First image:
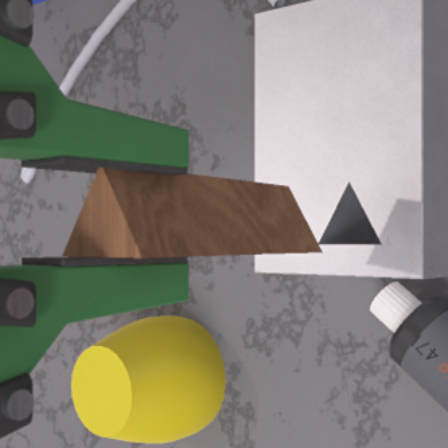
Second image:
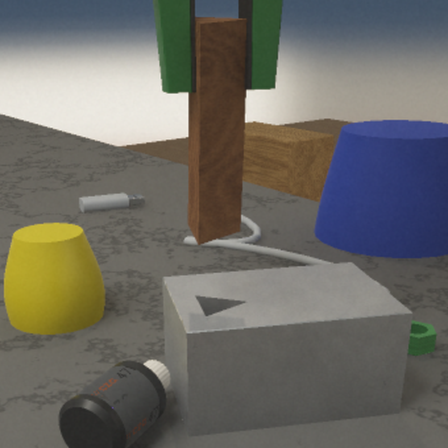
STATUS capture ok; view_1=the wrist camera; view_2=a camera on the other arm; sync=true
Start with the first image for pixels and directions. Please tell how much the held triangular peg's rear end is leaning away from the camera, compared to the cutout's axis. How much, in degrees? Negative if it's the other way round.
-5
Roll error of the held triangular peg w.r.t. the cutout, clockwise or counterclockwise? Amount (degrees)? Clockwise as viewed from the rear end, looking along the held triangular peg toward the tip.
0°
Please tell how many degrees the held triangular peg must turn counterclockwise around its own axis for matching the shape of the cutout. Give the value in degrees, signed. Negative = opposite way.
0
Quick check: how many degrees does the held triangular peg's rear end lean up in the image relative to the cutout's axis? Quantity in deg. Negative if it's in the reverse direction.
0
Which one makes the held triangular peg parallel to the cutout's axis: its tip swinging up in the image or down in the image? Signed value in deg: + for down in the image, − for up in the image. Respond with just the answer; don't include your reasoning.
0
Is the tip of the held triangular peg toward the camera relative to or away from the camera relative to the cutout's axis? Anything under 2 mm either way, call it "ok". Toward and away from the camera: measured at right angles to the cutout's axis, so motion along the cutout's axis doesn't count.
Away
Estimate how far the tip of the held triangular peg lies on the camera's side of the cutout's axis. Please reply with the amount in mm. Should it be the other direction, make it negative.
-2.5
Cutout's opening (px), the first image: (349, 223)
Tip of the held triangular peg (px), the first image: (288, 230)
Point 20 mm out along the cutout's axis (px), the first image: (307, 222)
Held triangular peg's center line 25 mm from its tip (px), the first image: (231, 228)
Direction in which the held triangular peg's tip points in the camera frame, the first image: [0.55, 0.00, 0.84]
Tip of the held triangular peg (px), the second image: (208, 233)
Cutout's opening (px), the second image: (216, 304)
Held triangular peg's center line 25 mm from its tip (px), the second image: (210, 158)
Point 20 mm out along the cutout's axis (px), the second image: (216, 248)
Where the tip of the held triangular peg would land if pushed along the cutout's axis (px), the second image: (209, 302)
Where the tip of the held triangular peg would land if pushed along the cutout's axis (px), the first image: (340, 230)
